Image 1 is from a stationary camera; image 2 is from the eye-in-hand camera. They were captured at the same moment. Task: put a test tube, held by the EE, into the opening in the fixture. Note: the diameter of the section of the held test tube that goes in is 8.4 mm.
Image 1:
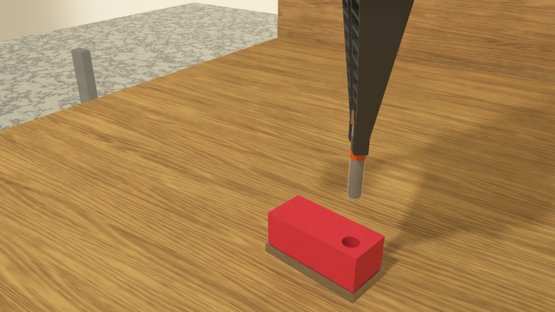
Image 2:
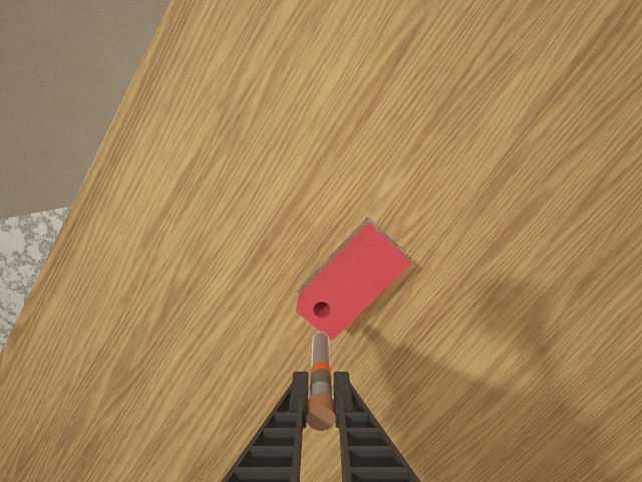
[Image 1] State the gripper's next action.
It's lined up and straight, so guide it straight in.
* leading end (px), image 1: [354, 197]
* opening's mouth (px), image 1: [350, 242]
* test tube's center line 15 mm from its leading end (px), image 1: [356, 173]
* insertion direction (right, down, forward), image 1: [-0.01, 0.89, 0.45]
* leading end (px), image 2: [320, 337]
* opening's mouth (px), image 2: [321, 309]
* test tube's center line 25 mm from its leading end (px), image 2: [320, 370]
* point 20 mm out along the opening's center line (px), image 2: [321, 327]
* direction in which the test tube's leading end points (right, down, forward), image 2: [0.00, -0.25, 0.97]
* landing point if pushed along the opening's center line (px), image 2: [320, 309]
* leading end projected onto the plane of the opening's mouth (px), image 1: [350, 242]
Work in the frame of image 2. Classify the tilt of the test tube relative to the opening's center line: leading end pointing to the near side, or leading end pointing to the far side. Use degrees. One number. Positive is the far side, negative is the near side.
0
